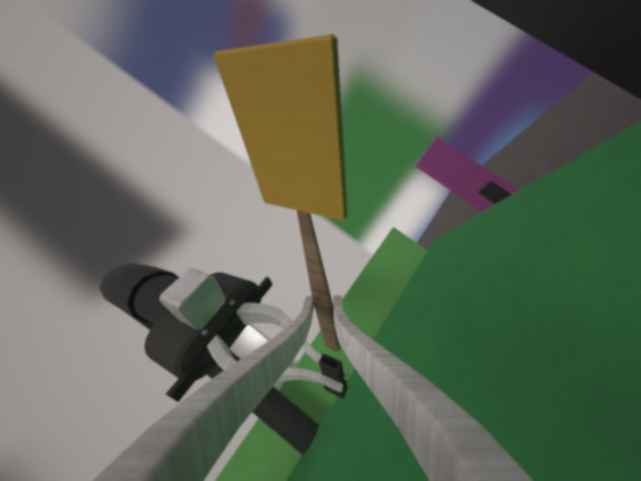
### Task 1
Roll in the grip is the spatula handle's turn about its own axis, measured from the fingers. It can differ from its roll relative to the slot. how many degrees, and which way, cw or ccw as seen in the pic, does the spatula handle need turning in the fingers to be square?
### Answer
28.2° ccw

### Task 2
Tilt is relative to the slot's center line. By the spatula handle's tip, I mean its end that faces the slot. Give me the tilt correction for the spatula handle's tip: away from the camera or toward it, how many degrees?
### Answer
Toward the camera, 2.7°

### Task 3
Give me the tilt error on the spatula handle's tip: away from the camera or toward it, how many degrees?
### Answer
Away from the camera, 2.7°

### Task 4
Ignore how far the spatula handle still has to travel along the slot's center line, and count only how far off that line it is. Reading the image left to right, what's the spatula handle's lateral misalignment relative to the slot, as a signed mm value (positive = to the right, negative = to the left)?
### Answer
+3.5 mm

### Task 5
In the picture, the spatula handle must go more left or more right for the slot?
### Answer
More left

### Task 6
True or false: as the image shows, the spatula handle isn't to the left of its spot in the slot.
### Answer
True
